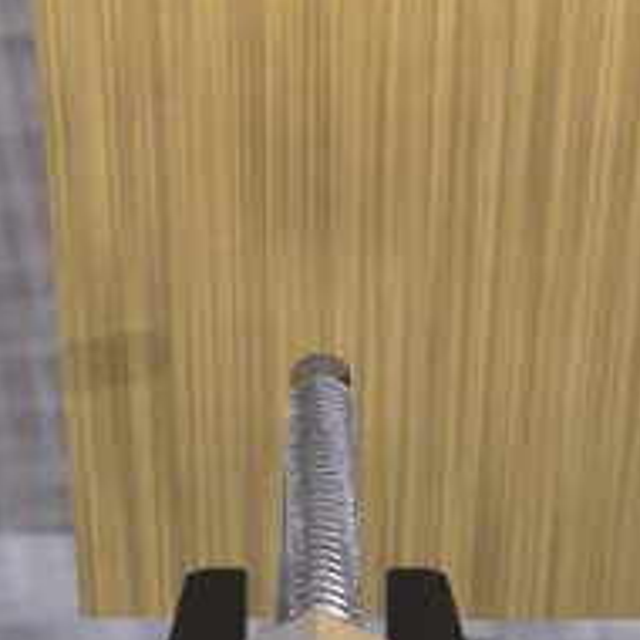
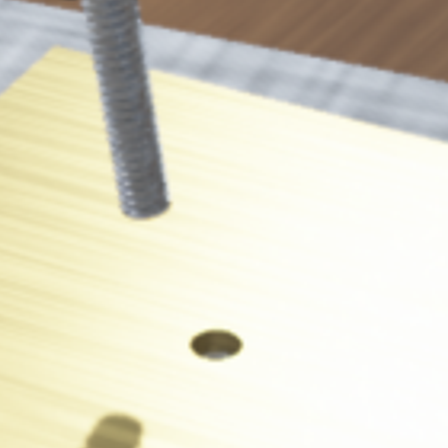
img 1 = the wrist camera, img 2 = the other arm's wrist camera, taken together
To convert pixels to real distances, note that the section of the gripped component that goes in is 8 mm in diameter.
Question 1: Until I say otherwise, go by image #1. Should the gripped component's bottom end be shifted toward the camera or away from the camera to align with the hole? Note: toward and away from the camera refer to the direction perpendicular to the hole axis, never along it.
away

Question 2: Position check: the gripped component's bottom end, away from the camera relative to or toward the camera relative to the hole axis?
toward

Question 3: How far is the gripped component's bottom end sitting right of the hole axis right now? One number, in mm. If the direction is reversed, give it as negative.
0.1

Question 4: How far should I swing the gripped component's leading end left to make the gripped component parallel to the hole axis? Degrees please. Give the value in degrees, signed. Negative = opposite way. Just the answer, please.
1

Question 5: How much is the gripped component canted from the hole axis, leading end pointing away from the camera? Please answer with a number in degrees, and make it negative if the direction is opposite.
8

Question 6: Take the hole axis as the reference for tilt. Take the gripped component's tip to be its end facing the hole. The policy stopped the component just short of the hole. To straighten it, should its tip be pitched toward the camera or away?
Its tip should be pitched toward the camera.
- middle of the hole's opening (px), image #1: [320, 378]
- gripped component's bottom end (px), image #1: [321, 403]
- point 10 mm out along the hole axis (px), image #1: [321, 423]
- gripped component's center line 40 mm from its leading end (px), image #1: [318, 618]
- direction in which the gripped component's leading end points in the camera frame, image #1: [0.01, -0.23, 0.97]
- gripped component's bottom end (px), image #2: [146, 208]
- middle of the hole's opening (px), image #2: [216, 344]
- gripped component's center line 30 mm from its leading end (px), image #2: [113, 21]
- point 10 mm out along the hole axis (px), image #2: [215, 290]
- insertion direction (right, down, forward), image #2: [-0.03, 0.76, 0.65]
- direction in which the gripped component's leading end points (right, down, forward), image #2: [0.09, 0.78, 0.62]
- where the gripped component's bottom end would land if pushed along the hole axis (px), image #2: [151, 326]
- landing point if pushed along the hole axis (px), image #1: [321, 309]
